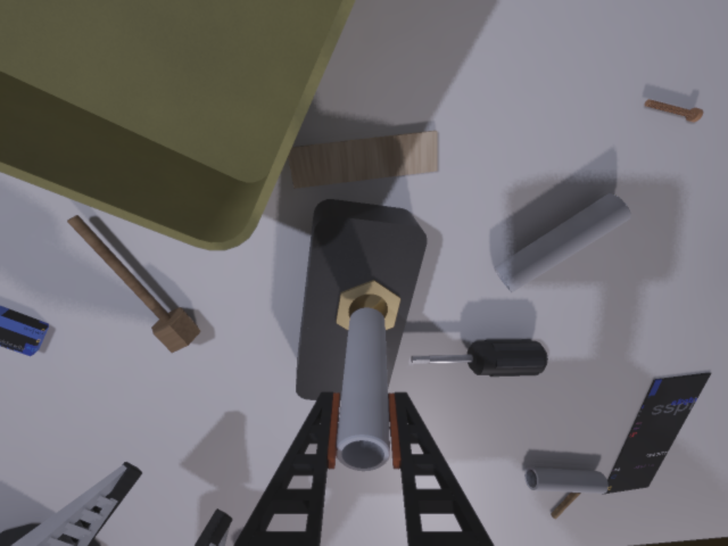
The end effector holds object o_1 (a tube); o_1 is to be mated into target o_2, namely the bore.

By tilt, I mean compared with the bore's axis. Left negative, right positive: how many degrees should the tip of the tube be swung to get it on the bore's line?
-8°
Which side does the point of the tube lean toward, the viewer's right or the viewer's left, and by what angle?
The viewer's right, 8°
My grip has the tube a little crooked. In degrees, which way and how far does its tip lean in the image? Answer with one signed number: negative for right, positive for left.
-8°
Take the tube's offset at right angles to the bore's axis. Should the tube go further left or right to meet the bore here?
right
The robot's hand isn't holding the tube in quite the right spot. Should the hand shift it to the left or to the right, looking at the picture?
It should shift it to the right.
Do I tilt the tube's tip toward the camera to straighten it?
Yes.
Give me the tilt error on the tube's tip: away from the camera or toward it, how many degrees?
Away from the camera, 2°
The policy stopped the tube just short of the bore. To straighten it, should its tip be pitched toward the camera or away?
Its tip should be pitched toward the camera.
